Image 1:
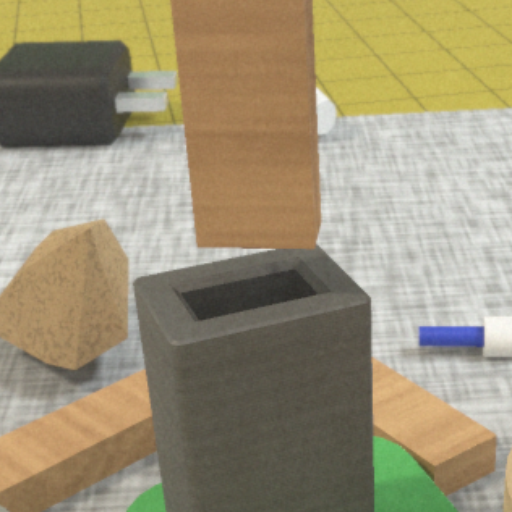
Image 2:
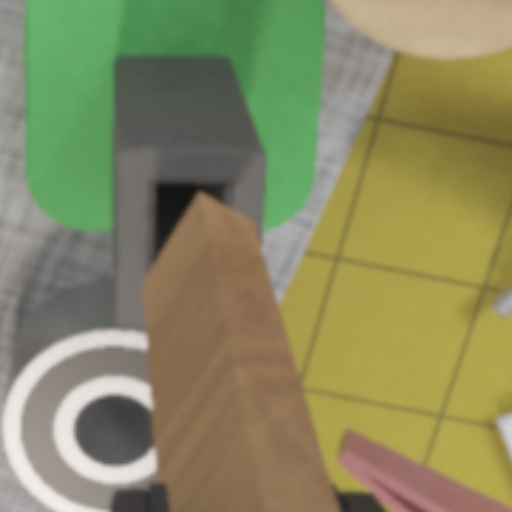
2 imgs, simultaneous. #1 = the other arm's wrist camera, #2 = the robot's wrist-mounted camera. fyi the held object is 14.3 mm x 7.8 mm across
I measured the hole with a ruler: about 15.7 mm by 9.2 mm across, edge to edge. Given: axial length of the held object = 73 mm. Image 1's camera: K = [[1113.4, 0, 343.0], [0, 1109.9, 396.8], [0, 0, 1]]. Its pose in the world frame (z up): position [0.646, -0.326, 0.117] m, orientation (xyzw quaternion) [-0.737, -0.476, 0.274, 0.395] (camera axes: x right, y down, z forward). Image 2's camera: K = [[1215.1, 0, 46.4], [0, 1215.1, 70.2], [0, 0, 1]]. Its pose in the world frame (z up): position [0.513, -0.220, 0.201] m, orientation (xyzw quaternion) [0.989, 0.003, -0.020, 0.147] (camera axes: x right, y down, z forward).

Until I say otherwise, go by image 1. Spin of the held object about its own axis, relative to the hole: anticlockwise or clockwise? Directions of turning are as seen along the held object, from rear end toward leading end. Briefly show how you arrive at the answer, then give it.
Across its leading end, its midline runs from [203, 234] to [318, 235]
Matched to the hole, that would run from [204, 246] to [314, 224]
So it's rolled about 28° clockwise
So: clockwise
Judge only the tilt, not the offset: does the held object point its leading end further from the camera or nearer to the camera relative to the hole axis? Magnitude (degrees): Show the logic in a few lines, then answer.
If it were straight, the held object would be seen about 66° from end-on
It's seen about 66° from end-on
Its rear end leans 66 - 66 = 0°
So: 0°
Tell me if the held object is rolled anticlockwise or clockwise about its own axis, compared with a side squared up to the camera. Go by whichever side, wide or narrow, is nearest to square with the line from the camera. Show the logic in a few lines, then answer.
Across its leading end, its midline runs from [203, 234] to [318, 235]
Square to the camera, that would run from [202, 238] to [318, 231]
So it's rolled about 10° clockwise
So: clockwise
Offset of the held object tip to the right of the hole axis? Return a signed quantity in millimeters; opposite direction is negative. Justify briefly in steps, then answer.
Leading end at [260, 235], hole at [249, 287]
Gap along the axis ≈ 7.0 mm
Pushed straight in, it lands at [264, 286]
Its miss has a component of 14.7 px to the right
Scale that way ≈ 7.95 px/mm
Offset = 14.7 / 7.95 = 1.8 mm
So: 1.8
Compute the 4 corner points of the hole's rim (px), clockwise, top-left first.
[179, 285], [294, 261], [320, 289], [200, 316]
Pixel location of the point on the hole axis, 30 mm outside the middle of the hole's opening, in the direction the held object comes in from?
[230, 47]
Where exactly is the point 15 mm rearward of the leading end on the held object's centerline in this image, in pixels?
[251, 116]
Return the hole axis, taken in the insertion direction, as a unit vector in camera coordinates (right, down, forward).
[0.03, 0.84, 0.54]
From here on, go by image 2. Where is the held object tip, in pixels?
[197, 251]
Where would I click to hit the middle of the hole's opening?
[189, 241]
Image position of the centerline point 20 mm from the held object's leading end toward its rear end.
[211, 330]
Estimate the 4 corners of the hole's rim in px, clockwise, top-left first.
[155, 185], [226, 186], [221, 295], [152, 294]
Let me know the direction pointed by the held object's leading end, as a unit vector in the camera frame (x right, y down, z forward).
[0.04, -0.29, 0.96]
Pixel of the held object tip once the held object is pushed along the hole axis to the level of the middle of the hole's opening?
[193, 228]
